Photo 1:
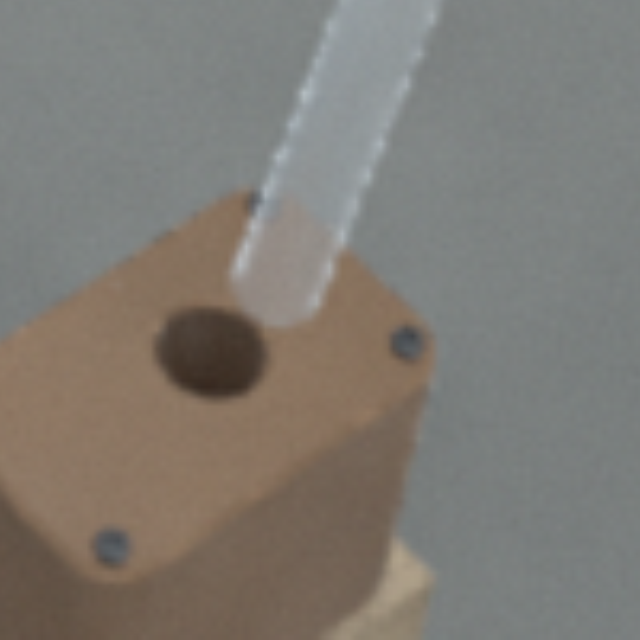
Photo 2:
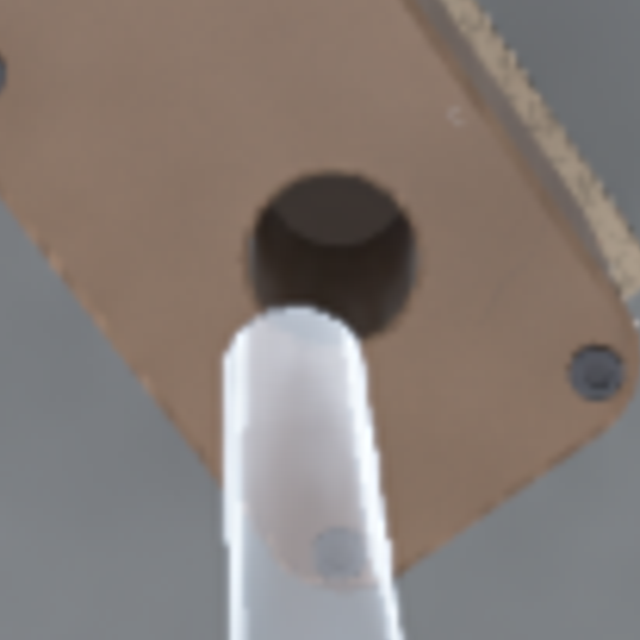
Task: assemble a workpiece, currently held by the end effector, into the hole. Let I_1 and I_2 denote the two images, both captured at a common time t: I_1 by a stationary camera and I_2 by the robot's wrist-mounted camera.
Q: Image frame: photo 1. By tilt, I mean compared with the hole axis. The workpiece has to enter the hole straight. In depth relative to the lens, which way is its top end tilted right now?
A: Away from the lens
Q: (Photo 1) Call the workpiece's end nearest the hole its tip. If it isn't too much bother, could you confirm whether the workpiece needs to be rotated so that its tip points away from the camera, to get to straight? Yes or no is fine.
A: Yes
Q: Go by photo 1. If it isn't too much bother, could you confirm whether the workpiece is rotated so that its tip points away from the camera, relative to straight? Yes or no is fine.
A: No
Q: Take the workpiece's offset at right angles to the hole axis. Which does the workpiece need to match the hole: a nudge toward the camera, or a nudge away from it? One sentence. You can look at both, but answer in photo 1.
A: It needs a nudge away from the camera.
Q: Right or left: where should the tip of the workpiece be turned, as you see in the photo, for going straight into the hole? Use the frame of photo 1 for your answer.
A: right
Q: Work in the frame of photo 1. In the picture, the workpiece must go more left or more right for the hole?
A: More left
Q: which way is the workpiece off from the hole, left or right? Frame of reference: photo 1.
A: right
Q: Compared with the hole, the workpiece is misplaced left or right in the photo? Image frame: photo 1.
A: Right
